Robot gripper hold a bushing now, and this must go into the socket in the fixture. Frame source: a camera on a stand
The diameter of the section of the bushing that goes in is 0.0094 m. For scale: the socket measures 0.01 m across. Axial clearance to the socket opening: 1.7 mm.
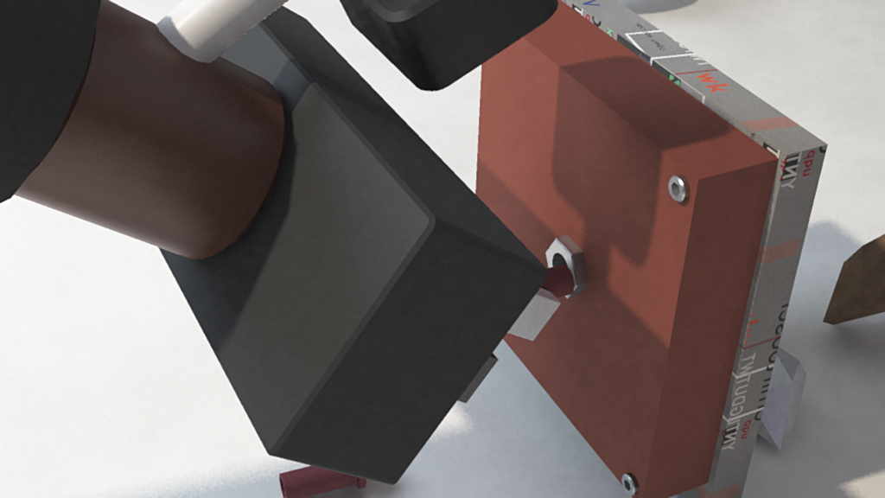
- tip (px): [566, 279]
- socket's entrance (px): [560, 268]
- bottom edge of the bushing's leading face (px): [570, 294]
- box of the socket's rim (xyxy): [552, 252, 569, 284]
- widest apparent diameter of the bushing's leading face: 31 px
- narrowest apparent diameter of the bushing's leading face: 15 px
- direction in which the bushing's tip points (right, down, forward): [0.89, -0.21, 0.40]
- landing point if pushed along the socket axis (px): [570, 278]
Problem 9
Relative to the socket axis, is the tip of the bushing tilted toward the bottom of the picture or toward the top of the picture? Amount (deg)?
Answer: 0.9° down
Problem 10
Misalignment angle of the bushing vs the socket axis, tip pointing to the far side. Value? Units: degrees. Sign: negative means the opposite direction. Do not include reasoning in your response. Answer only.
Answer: 1.9
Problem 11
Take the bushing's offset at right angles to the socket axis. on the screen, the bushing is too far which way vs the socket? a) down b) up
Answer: a
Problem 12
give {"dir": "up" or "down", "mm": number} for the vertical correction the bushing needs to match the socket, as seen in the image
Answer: {"dir": "up", "mm": 4}
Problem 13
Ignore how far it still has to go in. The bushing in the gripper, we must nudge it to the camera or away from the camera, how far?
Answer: Away from the camera, 5 mm.
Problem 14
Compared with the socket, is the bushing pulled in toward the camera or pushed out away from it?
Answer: Pulled in
